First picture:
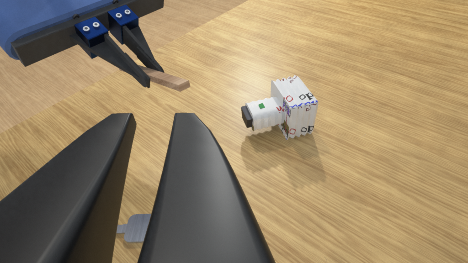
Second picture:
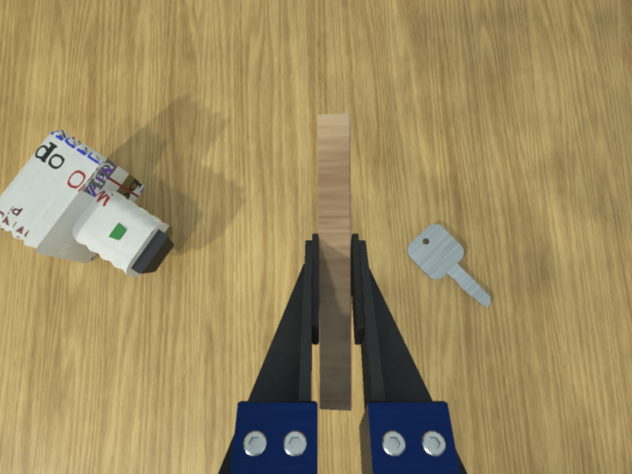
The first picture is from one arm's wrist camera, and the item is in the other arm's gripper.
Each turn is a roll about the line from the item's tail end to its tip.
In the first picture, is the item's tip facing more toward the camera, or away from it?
toward

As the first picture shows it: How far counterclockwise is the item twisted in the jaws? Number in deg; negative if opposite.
-7

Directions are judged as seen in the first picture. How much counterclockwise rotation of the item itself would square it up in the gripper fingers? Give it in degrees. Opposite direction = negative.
7

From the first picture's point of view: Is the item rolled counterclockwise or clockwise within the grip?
clockwise

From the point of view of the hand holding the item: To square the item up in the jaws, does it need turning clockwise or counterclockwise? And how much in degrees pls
7 degrees clockwise
